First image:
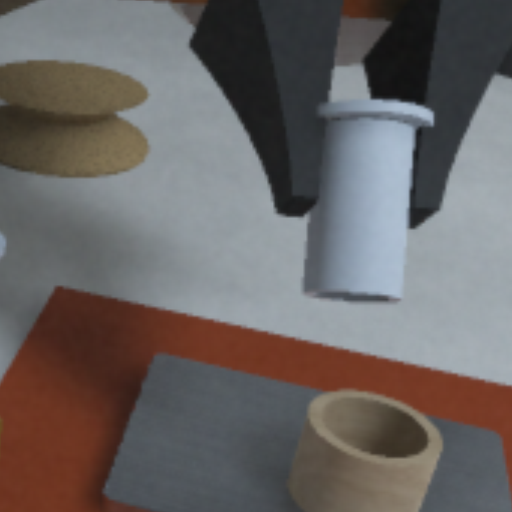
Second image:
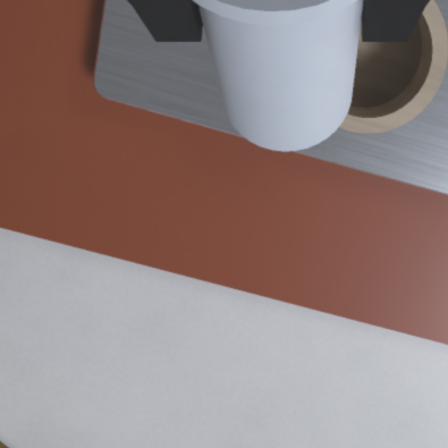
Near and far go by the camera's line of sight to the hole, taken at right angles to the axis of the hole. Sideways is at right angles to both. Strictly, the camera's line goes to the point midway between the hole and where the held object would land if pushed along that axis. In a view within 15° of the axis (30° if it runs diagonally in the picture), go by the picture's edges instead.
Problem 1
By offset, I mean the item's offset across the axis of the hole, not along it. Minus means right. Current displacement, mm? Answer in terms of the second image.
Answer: 12.6 mm
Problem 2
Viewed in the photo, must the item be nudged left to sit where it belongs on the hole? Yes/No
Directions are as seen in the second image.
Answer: No
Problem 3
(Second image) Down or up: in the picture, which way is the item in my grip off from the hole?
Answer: down
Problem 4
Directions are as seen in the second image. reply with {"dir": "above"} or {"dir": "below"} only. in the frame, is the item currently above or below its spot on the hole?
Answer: {"dir": "below"}
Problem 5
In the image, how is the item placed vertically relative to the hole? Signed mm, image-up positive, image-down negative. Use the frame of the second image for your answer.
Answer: -2.3 mm
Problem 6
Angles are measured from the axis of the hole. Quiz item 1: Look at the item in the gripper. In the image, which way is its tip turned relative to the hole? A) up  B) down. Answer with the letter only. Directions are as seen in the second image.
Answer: B
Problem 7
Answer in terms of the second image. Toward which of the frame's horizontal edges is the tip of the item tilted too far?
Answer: Toward the bottom edge
